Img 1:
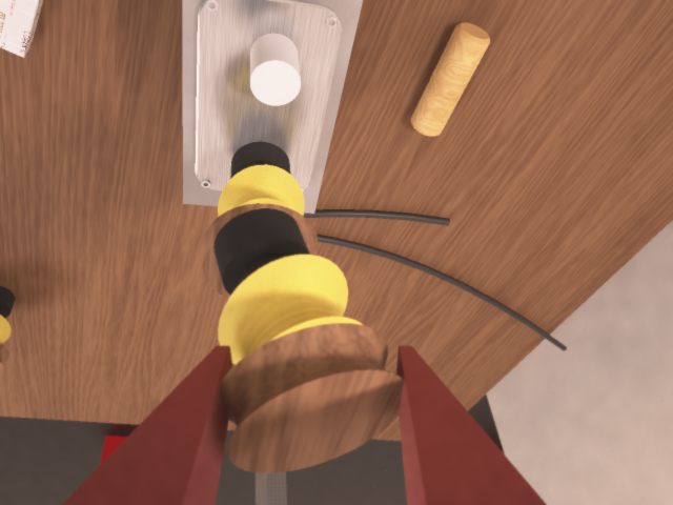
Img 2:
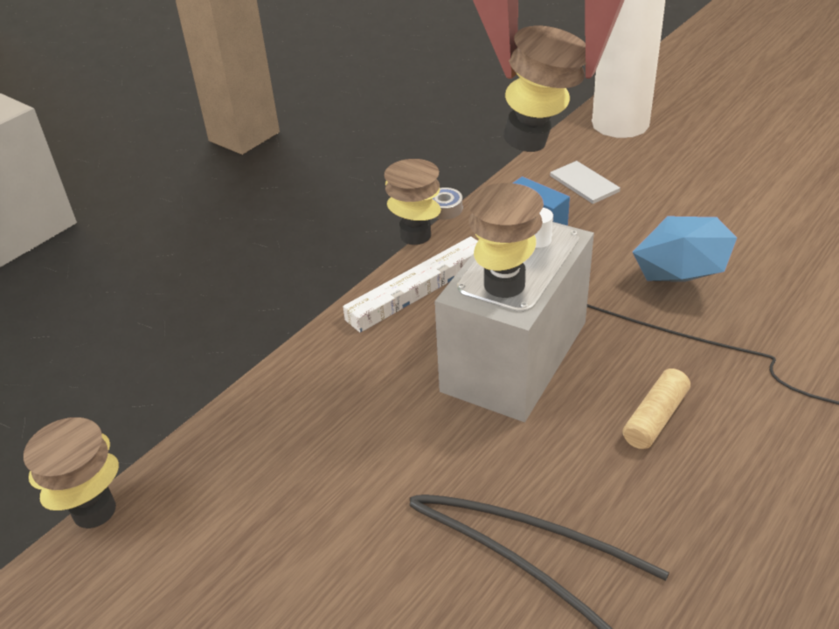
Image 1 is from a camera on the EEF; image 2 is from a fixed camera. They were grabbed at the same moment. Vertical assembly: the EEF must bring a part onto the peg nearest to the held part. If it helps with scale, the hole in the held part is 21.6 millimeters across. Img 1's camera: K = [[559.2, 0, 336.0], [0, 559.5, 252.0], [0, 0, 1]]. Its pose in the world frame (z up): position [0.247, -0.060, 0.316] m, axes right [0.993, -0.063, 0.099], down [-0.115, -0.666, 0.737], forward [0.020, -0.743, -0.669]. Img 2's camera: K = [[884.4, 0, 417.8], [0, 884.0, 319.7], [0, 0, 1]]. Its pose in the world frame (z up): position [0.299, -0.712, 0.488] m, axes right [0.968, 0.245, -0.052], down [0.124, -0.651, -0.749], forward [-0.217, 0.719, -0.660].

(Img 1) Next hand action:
Swing the part's rear end 13.6° left, pivoting on its leading end. Move the part 8.0 mm right and 16.4 mm to the near side. Then push it straight on.
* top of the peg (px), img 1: (275, 83)
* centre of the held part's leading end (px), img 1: (257, 240)
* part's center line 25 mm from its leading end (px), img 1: (277, 297)
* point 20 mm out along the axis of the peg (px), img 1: (276, 112)
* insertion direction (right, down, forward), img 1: [-0.10, -0.74, 0.67]
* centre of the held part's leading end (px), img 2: (524, 139)
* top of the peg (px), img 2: (538, 215)
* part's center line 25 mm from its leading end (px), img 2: (534, 107)
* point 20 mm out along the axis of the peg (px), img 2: (540, 192)
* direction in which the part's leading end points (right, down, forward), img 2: [-0.17, 0.68, 0.71]
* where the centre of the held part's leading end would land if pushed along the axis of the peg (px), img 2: (521, 225)
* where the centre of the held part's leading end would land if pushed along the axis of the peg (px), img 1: (256, 119)
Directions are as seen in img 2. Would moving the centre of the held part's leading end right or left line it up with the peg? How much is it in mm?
12.0 mm right
